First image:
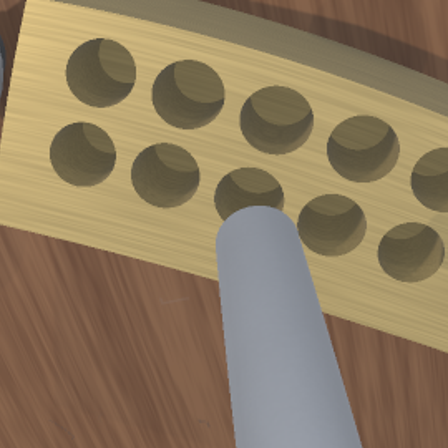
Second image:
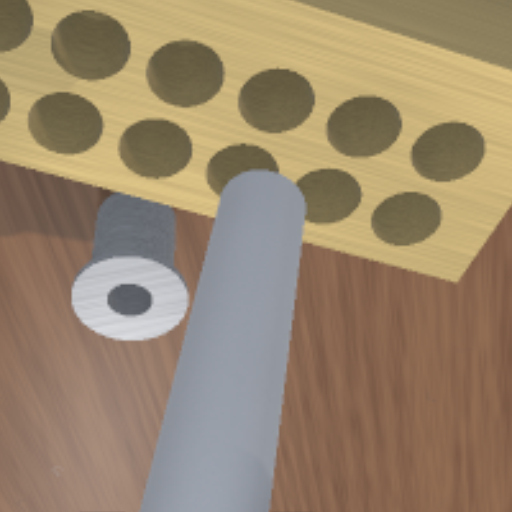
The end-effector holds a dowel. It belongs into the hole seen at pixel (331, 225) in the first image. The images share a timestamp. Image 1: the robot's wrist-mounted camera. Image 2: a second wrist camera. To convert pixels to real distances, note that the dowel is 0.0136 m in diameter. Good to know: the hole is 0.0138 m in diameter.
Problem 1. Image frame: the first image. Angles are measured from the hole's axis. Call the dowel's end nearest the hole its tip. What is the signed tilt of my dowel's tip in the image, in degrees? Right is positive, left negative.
-9.9°
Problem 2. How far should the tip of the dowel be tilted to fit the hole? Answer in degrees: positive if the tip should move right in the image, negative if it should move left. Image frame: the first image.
+9.9°
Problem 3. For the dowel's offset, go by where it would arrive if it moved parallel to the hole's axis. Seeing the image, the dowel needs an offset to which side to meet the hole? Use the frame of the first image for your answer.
The right
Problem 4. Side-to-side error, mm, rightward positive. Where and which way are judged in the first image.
-13.2 mm
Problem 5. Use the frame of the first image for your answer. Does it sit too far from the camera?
No.
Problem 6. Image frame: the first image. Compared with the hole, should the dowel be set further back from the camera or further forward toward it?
Further back
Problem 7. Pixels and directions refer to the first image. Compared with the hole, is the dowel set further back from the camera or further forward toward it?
Further forward
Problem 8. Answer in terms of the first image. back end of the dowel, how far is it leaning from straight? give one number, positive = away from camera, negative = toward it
+3.1°
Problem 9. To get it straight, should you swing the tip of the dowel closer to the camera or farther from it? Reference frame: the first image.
farther
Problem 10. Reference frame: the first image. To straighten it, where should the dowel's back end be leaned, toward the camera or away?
It should be leaned toward the camera.
